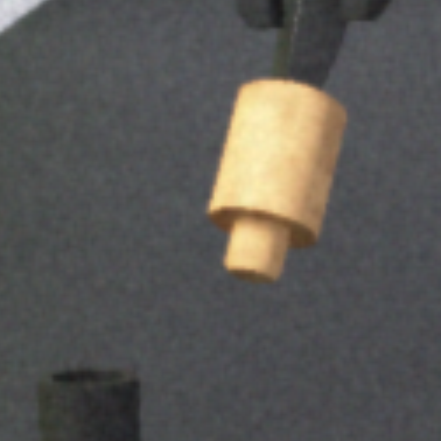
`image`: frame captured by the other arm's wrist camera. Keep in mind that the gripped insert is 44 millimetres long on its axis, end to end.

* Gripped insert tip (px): (251, 276)
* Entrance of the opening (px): (88, 376)
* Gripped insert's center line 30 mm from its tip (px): (311, 29)
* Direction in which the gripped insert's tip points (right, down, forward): [-0.24, 0.96, -0.17]
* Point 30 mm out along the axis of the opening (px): (75, 42)
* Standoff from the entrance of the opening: 6 mm
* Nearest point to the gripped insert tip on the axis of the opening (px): (85, 307)
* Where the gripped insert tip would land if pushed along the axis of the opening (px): (251, 334)

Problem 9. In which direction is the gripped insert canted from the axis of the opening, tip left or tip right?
Left

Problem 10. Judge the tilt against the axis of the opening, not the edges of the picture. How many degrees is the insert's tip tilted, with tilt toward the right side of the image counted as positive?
-15°

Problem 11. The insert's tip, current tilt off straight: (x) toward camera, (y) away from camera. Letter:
x

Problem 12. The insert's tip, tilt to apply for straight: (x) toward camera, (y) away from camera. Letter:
y

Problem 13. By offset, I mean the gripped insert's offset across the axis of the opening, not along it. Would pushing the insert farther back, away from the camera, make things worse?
Yes

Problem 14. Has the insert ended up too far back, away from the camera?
Yes
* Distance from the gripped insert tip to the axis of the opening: 28 mm
